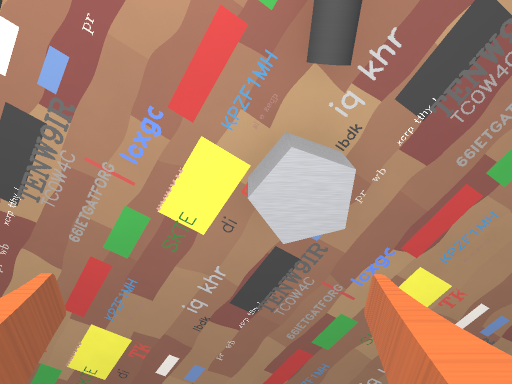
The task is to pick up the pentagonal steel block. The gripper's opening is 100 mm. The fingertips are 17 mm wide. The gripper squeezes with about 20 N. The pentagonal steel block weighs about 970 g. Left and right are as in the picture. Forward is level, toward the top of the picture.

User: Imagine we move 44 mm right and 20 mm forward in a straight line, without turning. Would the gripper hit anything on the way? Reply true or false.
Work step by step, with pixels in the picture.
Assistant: Path of the gripper's tip: (216, 293) to (358, 241)
Height above the table: 145 mm to 145 mm
Nothing is in the way.
Answer: false
